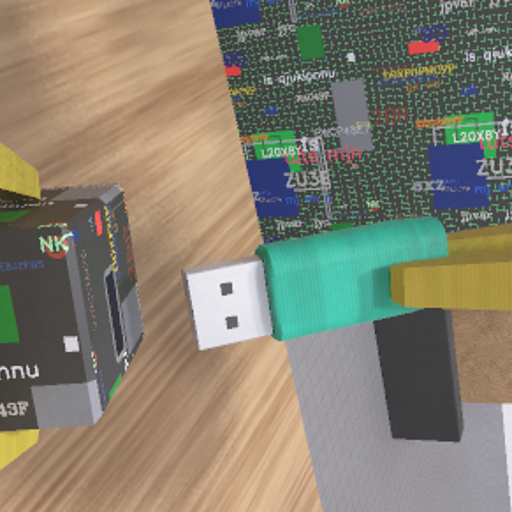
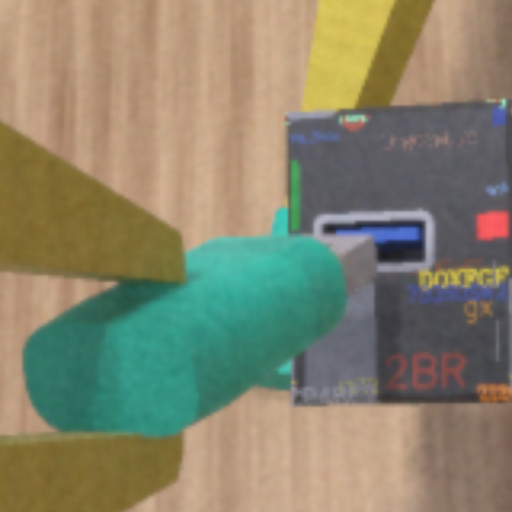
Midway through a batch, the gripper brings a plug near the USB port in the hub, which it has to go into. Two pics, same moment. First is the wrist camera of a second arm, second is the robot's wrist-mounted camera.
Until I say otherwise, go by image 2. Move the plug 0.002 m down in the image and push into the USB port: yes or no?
No. That move goes the wrong way. Tilt the plug's tail end 17 degrees up in the image and 6 degrees away from the camera, pivoting on its tip. Twist it 2 degrees counterclockwise, as seen from its tail end. Shift the plug 0.002 m up in the image. Then guide it straight in.

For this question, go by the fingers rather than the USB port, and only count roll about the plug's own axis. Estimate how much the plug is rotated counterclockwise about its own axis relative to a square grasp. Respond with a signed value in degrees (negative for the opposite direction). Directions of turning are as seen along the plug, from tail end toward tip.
1

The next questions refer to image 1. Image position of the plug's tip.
x=189, y=309

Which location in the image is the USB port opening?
x=114, y=313

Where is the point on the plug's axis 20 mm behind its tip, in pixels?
x=314, y=284

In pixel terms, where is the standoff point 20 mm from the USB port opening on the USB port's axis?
x=249, y=304

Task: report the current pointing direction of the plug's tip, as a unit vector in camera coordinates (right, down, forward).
[-0.94, 0.20, -0.27]

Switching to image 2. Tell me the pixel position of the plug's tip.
x=321, y=255

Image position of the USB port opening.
x=373, y=242

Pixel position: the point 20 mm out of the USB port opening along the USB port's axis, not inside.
x=285, y=224

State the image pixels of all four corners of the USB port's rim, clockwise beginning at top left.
x=321, y=223, x=425, y=218, x=426, y=262, x=322, y=266

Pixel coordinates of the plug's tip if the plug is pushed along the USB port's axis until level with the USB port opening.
x=365, y=263

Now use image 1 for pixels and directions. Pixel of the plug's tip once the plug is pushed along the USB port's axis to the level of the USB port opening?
x=119, y=314

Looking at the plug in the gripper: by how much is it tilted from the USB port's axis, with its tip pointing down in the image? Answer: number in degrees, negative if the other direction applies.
8

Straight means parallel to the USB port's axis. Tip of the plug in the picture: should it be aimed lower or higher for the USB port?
higher
